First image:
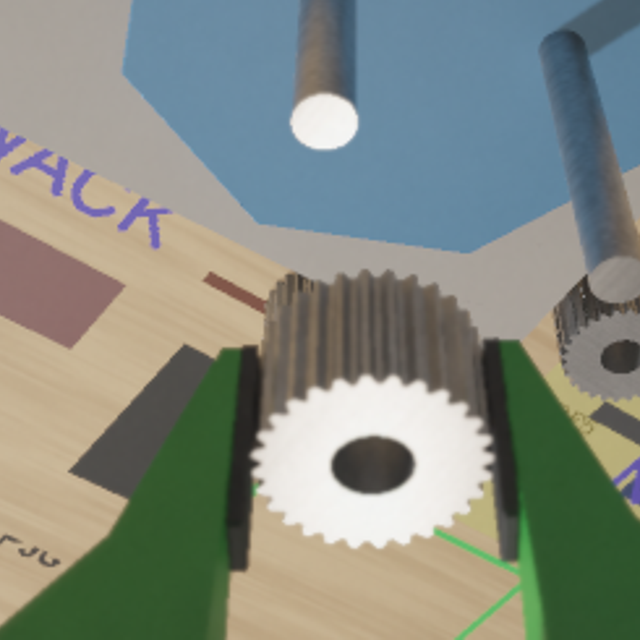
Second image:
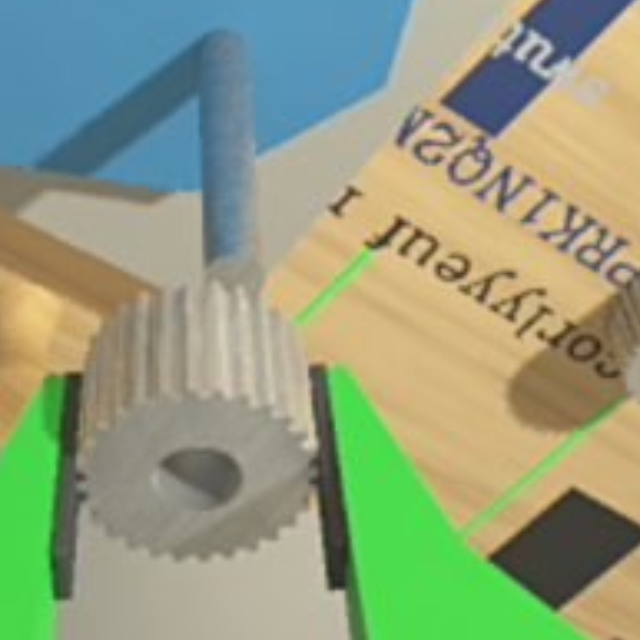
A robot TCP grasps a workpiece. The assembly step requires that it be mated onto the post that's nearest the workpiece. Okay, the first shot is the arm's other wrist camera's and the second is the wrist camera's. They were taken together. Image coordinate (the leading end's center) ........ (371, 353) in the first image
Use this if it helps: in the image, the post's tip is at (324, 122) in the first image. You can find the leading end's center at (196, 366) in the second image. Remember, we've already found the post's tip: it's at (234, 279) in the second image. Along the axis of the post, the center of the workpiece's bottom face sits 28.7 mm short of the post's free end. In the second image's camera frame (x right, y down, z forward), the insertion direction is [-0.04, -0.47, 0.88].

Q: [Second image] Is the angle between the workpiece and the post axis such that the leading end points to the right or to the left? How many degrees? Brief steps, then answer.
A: Leading end at (196, 366)
10 mm back along its center line: (197, 434)
If it were straight, that would be at (197, 434)
The difference has a component of 0.0 px to the left
At about 9.33 px/mm, that's 0.0 / 9.33 = 0.0 mm
Its back end leans asin(0.0 / 10) = 0° that way
Answer: 0°
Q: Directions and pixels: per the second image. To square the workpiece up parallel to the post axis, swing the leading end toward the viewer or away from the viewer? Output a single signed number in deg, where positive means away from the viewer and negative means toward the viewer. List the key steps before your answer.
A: If it were straight, the workpiece would be seen about 44° from end-on
It's seen about 44° from end-on
Its back end leans 44 - 44 = 0°
Answer: 0
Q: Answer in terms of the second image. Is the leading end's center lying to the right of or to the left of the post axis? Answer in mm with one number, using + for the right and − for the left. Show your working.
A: Leading end at (196, 366), post at (234, 279)
Gap along the axis ≈ 28.7 mm
Pushed straight on, it lands at (193, 208)
Its miss has a component of 38.9 px to the left
Scale that way ≈ 7.49 px/mm
Offset = 38.9 / 7.49 = 5.2 mm
Answer: -5.2
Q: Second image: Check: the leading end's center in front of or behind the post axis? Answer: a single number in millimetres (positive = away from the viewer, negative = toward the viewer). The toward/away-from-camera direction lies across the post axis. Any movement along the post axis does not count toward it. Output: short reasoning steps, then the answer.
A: The second image: leading end at (196, 366), post at (234, 279)
The first image: leading end at (371, 353), post at (324, 122)
Let g be the gap along the axis, d the offset away from the second image's camera, and s the offset to the right in the second image
s ≈ -5.2 mm
In the second image it looks 9.5 mm out along the axis: 0.66 g + 0.76 d + 0.02 s = 9.5
In the first image it looks 26.3 mm out along the axis: 0.58 g - 0.81 d + 0.06 s = 26.3
Solving: g = 28.7 mm, d = -12.3 mm
Answer: -12.3
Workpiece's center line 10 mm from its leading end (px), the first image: (372, 421)
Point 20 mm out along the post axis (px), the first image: (321, 223)
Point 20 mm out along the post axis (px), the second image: (240, 387)
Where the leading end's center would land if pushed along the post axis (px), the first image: (368, 196)
